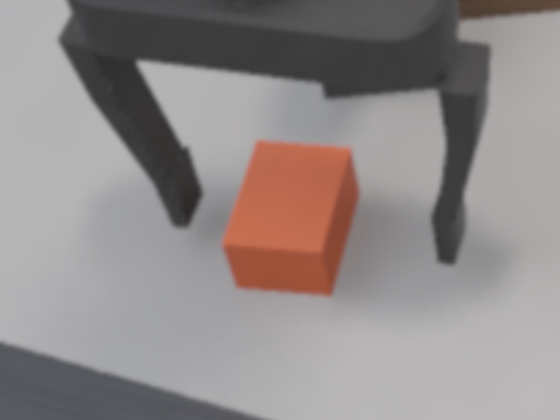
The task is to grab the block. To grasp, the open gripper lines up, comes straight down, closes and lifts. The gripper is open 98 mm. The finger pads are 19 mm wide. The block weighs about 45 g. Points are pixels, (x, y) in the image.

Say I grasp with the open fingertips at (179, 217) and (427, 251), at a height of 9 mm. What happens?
It's held firmly, and lifts cleanly.
